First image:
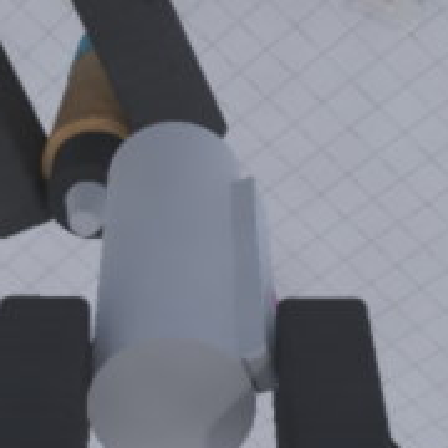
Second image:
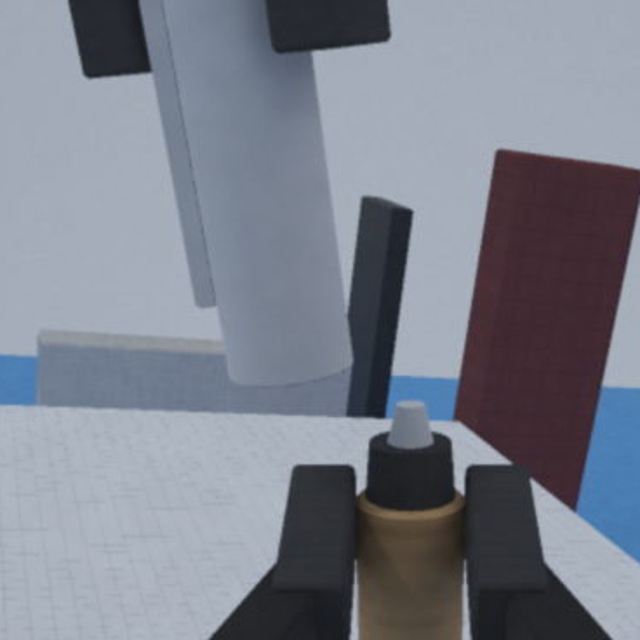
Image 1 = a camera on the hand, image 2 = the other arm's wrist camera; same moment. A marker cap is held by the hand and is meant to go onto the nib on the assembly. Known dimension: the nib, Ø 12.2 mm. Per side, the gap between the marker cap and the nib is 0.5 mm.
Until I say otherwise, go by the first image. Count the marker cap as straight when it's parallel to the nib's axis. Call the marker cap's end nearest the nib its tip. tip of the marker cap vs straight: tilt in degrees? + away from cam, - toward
+4.7°
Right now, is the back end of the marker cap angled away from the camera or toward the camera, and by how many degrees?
Toward the camera, 4.7 degrees
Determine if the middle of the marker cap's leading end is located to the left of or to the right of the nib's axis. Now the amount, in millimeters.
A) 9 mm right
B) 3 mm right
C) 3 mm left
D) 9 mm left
A
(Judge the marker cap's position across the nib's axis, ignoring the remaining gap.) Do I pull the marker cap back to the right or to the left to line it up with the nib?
left
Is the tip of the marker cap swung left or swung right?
It's swung left.
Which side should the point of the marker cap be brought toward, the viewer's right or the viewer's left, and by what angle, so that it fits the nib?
The viewer's right, 4.3°
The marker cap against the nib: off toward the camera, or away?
toward the camera
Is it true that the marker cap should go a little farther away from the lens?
Yes
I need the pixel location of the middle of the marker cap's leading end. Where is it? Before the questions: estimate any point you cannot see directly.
(175, 182)
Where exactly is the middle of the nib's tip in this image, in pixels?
(84, 223)
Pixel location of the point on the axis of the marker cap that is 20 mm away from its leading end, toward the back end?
(173, 268)
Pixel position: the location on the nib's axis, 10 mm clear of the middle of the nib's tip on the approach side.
(72, 268)
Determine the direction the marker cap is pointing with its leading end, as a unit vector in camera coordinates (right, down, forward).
[-0.01, -0.55, 0.84]
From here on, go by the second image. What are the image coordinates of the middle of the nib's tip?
(410, 404)
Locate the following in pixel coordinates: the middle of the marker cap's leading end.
(291, 370)
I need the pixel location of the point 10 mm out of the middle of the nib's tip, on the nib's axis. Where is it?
(410, 327)
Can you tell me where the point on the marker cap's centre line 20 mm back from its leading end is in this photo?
(266, 207)
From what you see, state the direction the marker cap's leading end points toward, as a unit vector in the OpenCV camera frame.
[0.11, 0.92, 0.38]
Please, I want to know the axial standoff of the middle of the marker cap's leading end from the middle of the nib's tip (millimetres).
5 mm
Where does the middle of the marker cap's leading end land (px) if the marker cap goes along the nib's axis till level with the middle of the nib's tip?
(293, 411)
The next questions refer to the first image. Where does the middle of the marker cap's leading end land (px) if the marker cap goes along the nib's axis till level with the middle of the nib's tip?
(179, 159)
